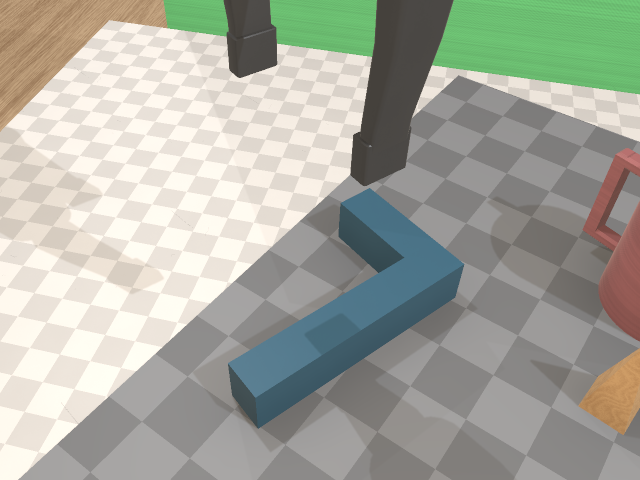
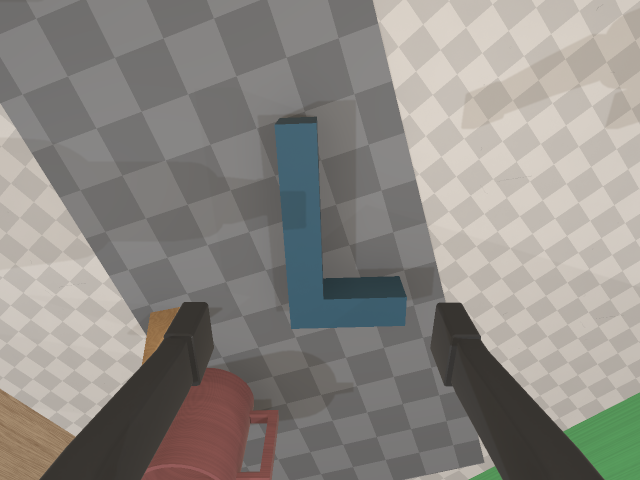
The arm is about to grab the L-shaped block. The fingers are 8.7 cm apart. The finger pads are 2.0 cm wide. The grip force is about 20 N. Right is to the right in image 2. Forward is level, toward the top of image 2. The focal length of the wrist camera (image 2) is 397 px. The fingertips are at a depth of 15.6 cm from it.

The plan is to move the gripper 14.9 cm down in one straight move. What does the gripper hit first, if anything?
Nothing
